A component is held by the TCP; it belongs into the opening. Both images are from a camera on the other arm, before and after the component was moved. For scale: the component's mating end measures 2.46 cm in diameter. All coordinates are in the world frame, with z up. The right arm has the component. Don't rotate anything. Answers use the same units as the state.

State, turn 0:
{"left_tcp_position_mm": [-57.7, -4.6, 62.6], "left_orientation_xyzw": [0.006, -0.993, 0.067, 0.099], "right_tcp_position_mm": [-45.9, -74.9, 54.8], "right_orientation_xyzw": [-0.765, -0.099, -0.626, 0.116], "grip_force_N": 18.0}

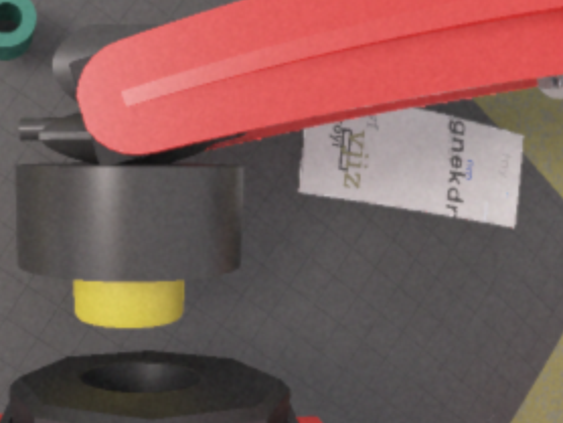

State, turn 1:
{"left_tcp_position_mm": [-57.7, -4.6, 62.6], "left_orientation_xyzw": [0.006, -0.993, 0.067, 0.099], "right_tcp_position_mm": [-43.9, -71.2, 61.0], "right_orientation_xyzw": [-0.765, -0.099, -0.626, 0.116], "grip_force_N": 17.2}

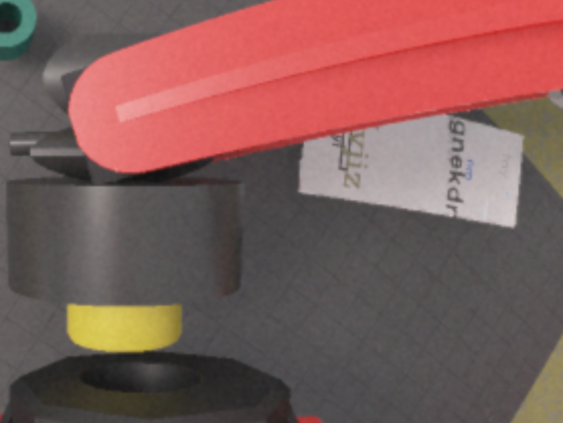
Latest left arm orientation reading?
[0.006, -0.993, 0.067, 0.099]
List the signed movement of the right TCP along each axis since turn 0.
[2.0, 3.7, 6.2]
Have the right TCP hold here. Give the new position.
[-43.9, -71.2, 61.0]
